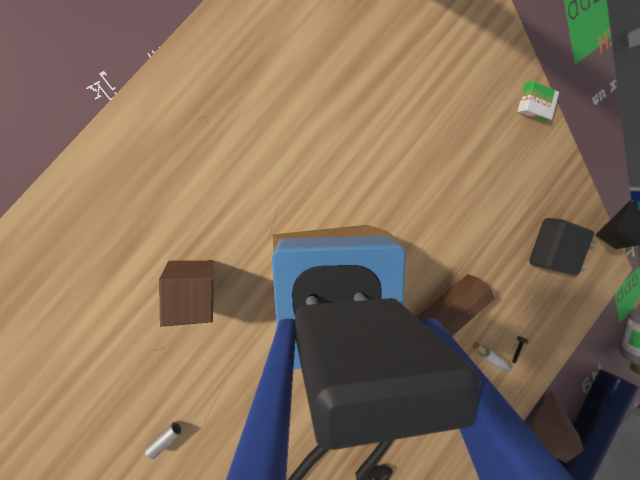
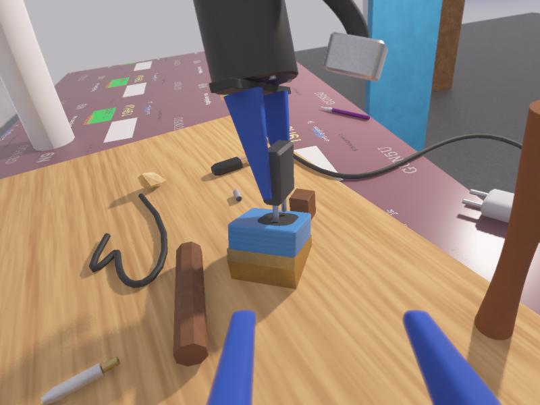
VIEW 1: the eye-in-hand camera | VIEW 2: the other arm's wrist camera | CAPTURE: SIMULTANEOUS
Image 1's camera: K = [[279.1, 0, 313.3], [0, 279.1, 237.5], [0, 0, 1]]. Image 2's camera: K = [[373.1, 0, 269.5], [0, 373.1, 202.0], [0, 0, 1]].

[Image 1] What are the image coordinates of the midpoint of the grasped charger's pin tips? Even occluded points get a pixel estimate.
(335, 298)
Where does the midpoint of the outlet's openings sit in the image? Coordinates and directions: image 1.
(337, 299)
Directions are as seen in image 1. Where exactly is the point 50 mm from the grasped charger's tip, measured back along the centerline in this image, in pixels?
(391, 392)
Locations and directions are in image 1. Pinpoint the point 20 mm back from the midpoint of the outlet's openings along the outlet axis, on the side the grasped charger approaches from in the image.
(342, 325)
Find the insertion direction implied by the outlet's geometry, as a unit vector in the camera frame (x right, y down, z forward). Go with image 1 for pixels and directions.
[0.00, -0.22, 0.98]
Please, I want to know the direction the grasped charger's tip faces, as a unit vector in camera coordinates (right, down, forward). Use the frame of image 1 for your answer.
[-0.17, -0.20, 0.96]
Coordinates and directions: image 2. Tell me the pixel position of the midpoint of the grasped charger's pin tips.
(280, 216)
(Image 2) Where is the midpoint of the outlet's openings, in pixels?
(278, 218)
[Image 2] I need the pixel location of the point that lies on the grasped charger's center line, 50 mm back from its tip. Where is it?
(278, 154)
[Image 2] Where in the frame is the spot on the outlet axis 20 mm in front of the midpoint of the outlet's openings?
(278, 193)
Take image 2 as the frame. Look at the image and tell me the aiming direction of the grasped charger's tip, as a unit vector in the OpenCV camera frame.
[0.04, 0.91, 0.41]
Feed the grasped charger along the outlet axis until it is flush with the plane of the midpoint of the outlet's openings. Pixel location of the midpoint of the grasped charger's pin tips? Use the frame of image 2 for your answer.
(280, 218)
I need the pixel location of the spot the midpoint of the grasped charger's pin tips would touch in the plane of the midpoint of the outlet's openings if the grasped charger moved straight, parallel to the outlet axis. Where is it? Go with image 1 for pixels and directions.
(334, 296)
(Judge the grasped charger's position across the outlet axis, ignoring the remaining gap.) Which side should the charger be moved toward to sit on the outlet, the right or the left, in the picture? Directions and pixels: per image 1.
right
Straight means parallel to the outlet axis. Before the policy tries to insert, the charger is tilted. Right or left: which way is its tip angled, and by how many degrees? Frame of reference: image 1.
Left, 10 degrees
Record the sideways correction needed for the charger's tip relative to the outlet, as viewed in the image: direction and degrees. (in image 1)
Right, 10°
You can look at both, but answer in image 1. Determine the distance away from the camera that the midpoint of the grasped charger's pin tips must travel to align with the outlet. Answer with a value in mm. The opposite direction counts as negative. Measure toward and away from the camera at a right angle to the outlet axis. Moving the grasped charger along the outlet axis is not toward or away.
1.4
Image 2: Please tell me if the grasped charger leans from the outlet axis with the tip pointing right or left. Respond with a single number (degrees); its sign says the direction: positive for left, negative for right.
-2
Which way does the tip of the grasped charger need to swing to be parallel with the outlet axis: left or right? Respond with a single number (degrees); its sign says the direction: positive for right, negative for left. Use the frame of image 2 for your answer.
-2
